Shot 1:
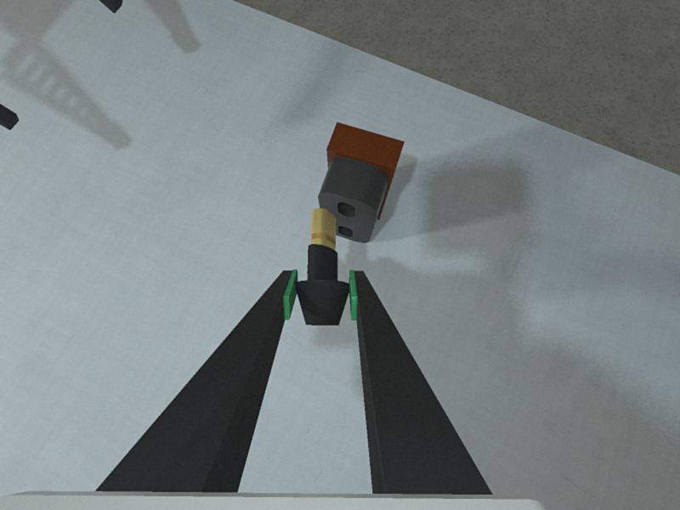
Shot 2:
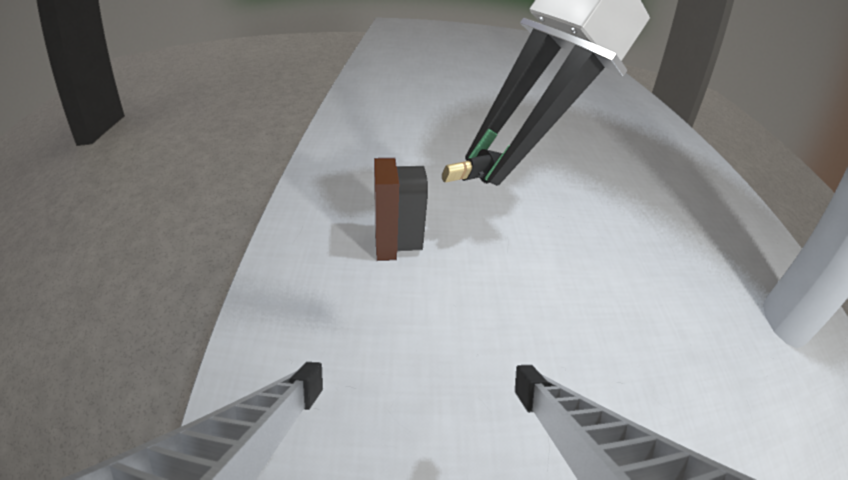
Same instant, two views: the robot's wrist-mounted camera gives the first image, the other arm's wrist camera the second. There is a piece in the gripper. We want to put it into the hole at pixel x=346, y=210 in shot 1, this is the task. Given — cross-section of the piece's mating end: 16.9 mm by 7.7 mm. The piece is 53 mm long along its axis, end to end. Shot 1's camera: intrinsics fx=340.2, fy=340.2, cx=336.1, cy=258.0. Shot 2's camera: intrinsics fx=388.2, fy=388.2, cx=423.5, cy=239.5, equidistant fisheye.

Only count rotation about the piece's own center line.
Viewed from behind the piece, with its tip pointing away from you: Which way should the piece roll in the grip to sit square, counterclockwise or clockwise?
clockwise
